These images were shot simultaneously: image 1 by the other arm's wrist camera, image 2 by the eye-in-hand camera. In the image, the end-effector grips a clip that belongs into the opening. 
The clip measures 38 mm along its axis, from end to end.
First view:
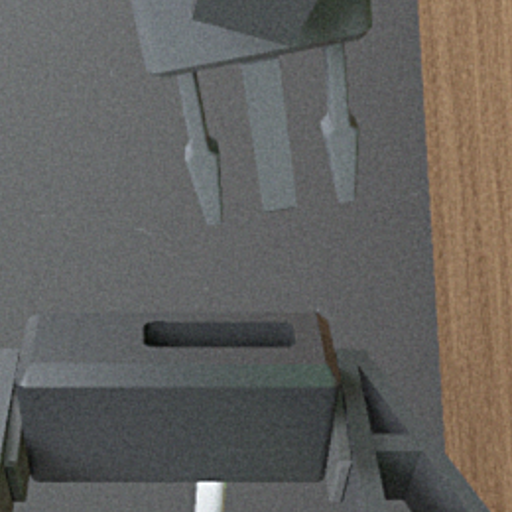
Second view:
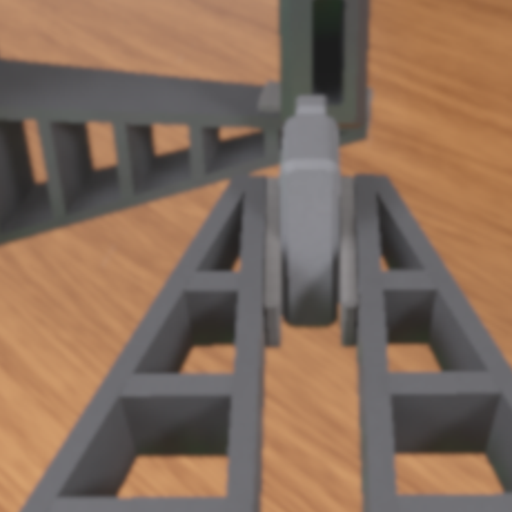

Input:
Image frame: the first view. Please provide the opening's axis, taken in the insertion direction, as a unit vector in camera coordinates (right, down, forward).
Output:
[-0.01, 0.75, 0.66]
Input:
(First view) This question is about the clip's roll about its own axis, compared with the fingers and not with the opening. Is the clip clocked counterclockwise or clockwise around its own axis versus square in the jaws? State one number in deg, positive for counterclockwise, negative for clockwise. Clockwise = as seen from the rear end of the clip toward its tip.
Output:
0
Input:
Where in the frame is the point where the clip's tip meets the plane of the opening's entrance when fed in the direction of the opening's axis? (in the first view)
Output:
[266, 347]
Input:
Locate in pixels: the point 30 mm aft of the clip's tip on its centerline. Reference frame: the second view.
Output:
[310, 223]
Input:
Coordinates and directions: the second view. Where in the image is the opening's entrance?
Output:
[328, 52]
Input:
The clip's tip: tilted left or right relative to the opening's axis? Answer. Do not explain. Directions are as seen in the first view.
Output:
right
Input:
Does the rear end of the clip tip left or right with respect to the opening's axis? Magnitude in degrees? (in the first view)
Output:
left, 11°
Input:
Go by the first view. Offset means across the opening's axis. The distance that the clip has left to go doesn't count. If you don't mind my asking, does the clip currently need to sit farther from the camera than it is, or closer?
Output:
farther
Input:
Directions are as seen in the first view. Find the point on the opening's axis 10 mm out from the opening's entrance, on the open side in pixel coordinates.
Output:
[221, 274]
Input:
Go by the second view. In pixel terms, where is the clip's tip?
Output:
[311, 149]
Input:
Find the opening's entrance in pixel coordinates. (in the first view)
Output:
[218, 334]
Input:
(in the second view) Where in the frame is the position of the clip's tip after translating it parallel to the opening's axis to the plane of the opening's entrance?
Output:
[311, 86]
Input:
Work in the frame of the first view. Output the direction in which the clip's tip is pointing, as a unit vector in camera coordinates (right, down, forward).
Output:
[0.19, 0.73, 0.66]
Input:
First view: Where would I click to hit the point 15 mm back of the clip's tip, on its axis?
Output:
[262, 83]
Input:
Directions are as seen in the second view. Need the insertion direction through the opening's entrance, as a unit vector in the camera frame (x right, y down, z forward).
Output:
[-0.01, -0.58, 0.81]
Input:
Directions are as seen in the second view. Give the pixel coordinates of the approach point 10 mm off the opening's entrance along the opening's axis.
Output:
[328, 78]
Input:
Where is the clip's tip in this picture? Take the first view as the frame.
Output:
[279, 203]
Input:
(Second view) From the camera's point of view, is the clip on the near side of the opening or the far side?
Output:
The far side.
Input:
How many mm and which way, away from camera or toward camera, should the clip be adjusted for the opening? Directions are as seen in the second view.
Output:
6.5 mm toward the camera.
